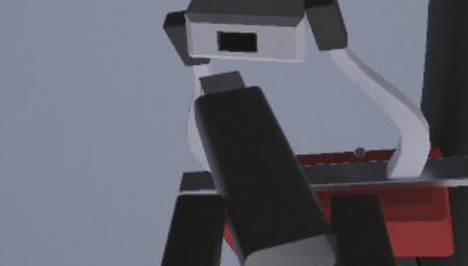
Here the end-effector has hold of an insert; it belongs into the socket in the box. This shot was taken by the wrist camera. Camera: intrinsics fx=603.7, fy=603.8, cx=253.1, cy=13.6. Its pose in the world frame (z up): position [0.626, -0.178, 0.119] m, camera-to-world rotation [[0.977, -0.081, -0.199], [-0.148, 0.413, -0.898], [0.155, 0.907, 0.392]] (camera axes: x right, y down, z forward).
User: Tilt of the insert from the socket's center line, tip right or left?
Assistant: left
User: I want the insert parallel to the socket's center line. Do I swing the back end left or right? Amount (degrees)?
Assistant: left, 23 degrees
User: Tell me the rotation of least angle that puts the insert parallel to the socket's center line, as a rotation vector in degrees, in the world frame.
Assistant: [-4, -1, 23]
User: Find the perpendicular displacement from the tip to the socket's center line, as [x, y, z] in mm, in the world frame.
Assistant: [0.4, -0.1, 2.2]
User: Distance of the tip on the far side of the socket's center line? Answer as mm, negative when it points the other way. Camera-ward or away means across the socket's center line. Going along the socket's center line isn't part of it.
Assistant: -1.8
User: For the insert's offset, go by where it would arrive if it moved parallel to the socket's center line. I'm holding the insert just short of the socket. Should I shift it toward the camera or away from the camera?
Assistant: I should shift it away from the camera.
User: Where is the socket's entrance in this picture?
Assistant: [237, 42]
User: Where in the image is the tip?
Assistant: [218, 81]
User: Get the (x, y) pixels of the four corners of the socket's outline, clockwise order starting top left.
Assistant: [218, 33], [255, 34], [255, 51], [219, 49]
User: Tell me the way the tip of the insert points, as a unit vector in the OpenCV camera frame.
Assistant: [-0.27, -0.45, 0.85]
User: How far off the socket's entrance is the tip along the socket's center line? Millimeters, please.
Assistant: 25.7 mm
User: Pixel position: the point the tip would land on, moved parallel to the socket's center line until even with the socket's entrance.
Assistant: [234, 36]
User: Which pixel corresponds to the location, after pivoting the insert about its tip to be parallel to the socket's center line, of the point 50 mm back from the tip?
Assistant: [171, 218]
